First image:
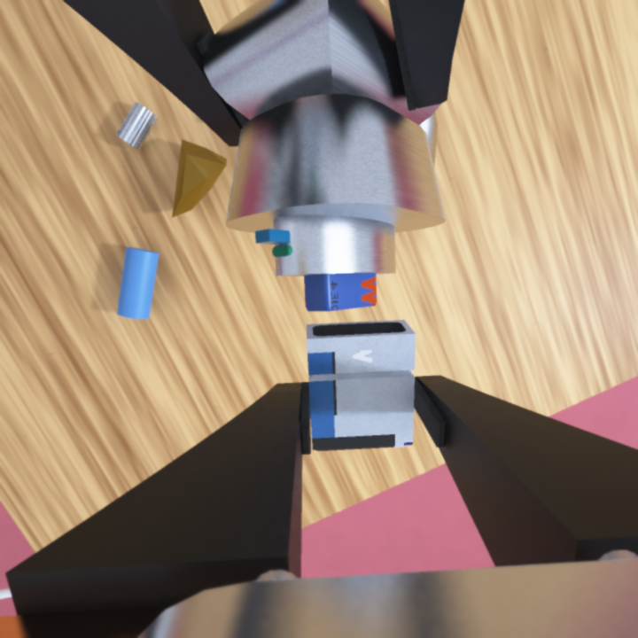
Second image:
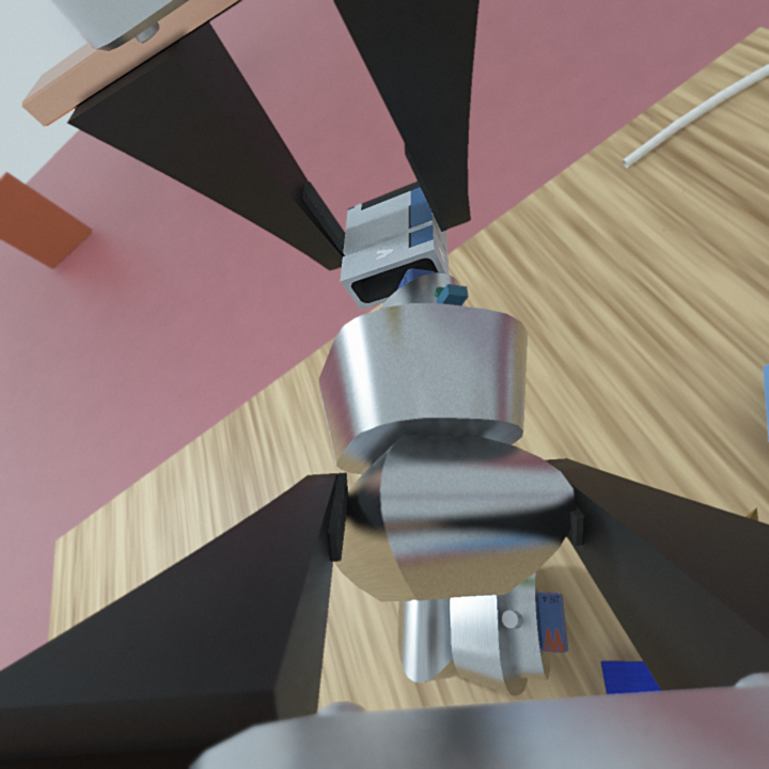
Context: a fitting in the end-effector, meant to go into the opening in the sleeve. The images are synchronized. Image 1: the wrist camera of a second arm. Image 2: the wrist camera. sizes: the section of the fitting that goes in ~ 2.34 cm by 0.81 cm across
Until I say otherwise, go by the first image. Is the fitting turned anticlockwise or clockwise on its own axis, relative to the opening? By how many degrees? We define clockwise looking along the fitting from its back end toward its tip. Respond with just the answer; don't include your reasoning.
Anticlockwise, 49°

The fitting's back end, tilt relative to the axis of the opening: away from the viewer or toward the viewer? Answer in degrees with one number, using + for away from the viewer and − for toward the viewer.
+12

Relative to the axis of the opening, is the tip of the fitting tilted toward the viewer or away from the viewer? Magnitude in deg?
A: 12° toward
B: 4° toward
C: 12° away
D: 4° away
A

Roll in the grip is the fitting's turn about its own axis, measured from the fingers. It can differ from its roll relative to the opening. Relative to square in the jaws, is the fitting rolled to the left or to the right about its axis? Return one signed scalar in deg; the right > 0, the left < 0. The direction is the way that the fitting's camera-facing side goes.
-17

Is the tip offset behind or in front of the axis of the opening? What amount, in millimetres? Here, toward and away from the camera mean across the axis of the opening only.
Behind, 0.4 mm

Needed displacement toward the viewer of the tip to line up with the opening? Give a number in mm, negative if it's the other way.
+0.4
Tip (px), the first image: [343, 308]
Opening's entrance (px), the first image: [358, 328]
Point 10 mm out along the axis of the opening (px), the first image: [357, 292]
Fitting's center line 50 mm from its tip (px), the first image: [335, 116]
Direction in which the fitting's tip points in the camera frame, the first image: [0.04, 1.00, 0.08]
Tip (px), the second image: [408, 294]
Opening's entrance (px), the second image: [394, 281]
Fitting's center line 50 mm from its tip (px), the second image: [425, 475]
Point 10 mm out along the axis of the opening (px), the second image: [394, 308]
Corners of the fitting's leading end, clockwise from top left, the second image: [408, 268], [436, 271], [409, 316], [384, 314]
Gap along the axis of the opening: 5.8 mm
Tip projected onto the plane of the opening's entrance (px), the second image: [408, 279]
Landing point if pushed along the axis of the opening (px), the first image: [343, 328]

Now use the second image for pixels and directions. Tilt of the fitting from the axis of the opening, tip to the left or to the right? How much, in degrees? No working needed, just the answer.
Left, 5°

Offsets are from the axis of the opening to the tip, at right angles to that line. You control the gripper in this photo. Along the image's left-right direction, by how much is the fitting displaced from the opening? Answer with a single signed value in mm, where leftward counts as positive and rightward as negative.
-3.9 mm

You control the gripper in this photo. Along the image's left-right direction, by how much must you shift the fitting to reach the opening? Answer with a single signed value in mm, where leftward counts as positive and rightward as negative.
+3.9 mm
